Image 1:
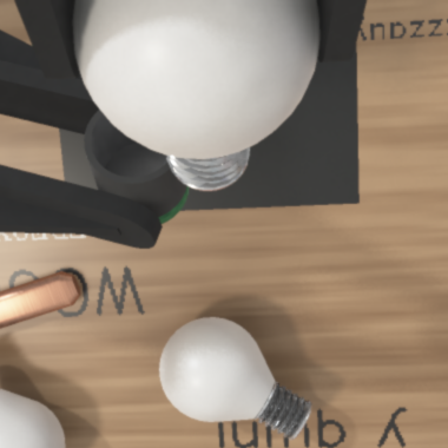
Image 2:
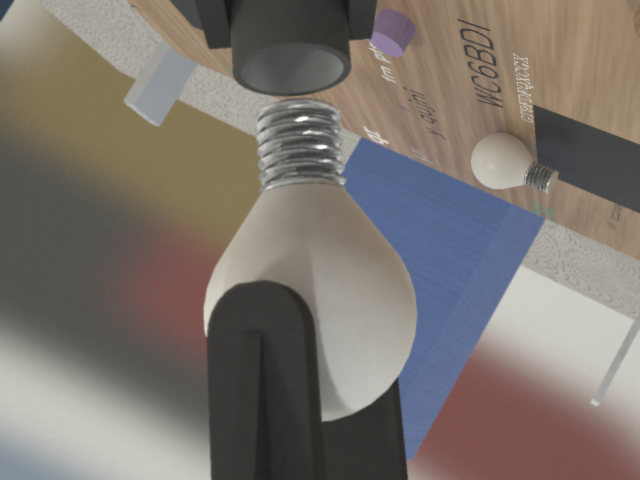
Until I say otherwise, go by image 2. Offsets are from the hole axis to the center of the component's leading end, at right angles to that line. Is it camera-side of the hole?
No.
